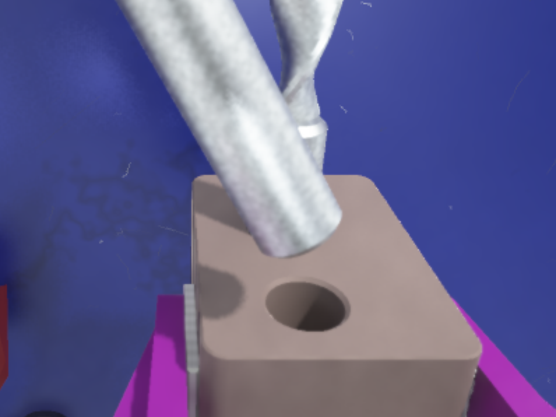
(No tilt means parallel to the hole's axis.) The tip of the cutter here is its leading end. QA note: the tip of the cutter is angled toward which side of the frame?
Right

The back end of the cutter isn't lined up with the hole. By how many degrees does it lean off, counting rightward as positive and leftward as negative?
-31°

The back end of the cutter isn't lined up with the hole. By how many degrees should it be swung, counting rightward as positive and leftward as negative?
+31°

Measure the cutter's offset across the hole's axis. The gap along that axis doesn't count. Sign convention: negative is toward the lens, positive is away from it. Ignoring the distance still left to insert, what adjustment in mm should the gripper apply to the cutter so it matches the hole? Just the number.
6

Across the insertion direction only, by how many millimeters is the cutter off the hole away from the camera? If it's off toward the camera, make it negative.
-6 mm

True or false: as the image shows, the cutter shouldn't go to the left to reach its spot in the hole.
True

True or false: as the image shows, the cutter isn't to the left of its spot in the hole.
False
